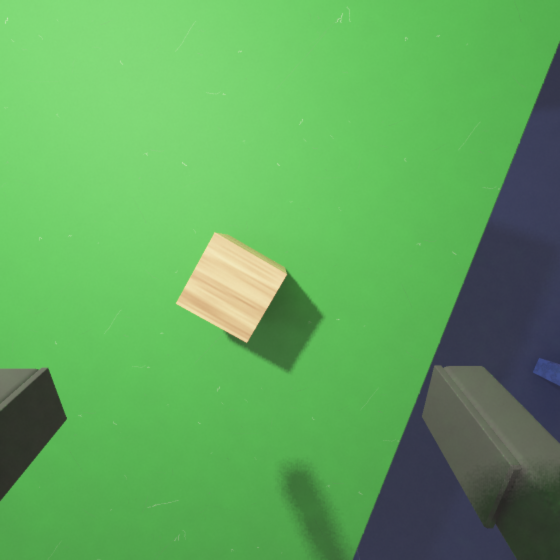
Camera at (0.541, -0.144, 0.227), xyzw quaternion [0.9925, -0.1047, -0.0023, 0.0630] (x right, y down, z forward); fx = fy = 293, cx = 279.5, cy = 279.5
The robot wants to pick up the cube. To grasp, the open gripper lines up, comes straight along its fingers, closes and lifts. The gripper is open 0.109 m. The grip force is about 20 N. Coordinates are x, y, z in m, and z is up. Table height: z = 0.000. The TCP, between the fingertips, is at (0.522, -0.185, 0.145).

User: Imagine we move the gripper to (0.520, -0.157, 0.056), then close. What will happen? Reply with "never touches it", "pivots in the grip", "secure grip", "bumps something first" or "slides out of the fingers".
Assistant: never touches it

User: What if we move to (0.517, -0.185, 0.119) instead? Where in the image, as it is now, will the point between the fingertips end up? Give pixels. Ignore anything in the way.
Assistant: (238, 360)

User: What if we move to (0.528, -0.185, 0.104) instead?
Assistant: (267, 341)

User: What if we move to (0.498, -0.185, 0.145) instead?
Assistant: (165, 408)

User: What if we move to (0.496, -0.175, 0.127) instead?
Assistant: (173, 354)

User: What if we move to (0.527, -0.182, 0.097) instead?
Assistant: (265, 330)

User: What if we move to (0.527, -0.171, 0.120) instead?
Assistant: (257, 322)

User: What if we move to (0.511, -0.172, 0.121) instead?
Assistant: (216, 334)
